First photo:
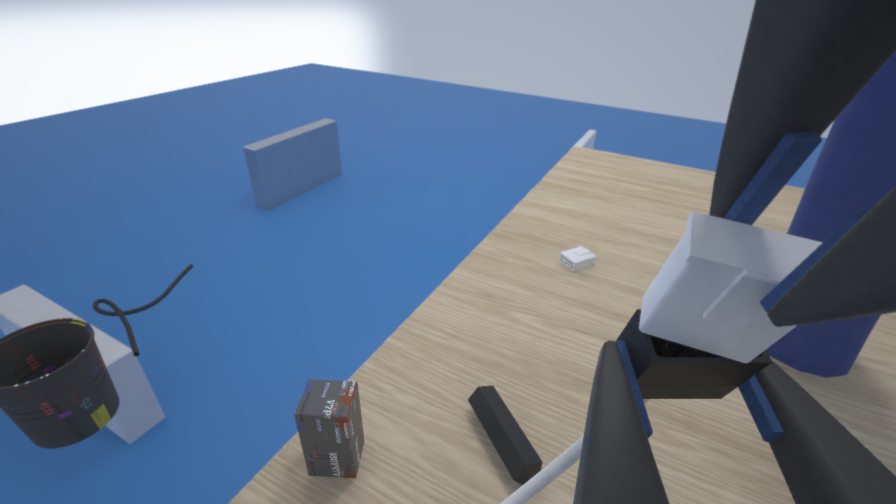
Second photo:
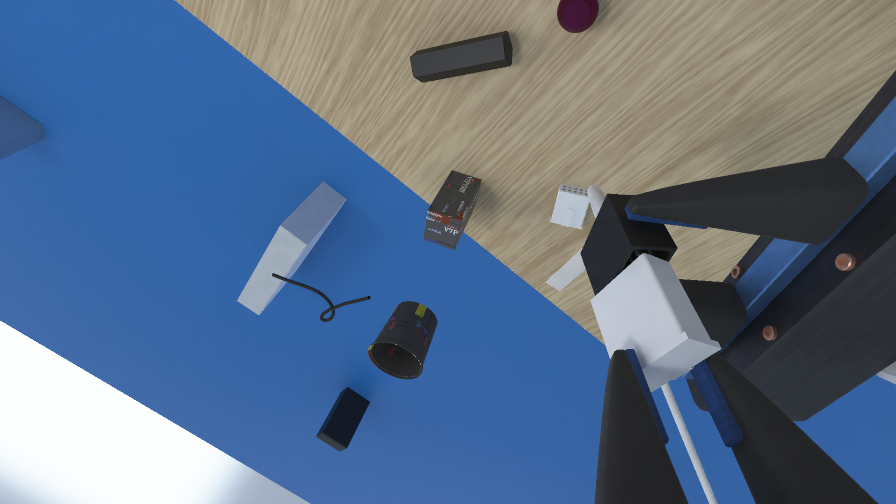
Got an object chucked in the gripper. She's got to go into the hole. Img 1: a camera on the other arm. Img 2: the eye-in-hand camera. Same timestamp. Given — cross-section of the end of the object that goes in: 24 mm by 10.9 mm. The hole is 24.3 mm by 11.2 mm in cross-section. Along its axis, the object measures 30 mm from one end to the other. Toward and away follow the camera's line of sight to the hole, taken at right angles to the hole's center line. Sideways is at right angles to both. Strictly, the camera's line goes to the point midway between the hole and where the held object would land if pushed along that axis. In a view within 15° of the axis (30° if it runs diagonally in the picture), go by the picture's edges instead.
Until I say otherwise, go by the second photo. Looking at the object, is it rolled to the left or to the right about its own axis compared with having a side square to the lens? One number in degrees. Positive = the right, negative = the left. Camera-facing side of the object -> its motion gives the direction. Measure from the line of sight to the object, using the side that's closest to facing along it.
-34
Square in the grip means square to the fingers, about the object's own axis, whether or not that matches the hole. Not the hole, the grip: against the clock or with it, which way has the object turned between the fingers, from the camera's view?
with
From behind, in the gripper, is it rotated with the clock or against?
with
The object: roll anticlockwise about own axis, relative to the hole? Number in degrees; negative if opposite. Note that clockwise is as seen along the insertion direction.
-20
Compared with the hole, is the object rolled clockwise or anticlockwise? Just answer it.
clockwise
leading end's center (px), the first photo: (693, 327)
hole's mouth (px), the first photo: (702, 334)
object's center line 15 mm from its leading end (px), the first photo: (724, 293)
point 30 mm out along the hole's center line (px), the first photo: (778, 257)
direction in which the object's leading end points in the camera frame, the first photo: [0.00, 0.60, 0.80]
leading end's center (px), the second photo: (628, 282)
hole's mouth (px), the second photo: (635, 278)
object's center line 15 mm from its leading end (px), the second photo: (645, 322)
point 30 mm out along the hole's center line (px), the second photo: (674, 366)
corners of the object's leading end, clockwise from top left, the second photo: (588, 300), (643, 251), (671, 262), (615, 309)
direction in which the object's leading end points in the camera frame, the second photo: [-0.04, -0.71, 0.70]
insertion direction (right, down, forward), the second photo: [-0.04, -0.71, 0.70]
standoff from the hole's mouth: 0.2 mm
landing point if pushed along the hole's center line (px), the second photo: (628, 282)
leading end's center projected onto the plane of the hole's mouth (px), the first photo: (692, 328)
